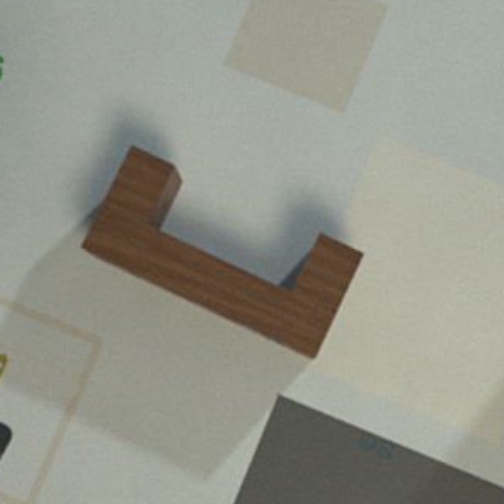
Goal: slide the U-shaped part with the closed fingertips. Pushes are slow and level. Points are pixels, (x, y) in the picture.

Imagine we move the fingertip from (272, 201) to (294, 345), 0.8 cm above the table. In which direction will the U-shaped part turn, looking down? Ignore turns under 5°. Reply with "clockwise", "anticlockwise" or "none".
clockwise

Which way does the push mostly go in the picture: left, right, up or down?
down
